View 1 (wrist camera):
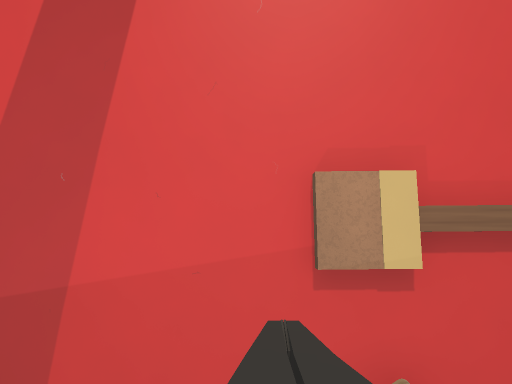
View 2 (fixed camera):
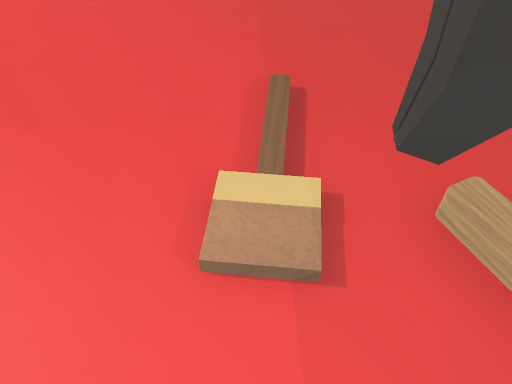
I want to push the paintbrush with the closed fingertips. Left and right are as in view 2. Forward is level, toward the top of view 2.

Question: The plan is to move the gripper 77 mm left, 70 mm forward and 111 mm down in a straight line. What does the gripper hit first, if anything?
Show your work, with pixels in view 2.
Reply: Path of the gripper's tip: (413, 147) to (198, 212)
Height above the table: 130 mm to 19 mm
Nothing is in the way.
Answer: Nothing
